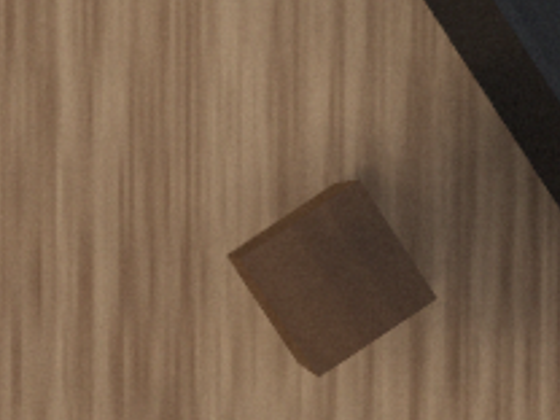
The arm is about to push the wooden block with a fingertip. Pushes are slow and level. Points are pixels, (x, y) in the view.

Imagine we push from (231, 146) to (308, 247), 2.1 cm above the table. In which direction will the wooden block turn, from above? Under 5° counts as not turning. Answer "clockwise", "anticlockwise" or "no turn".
no turn
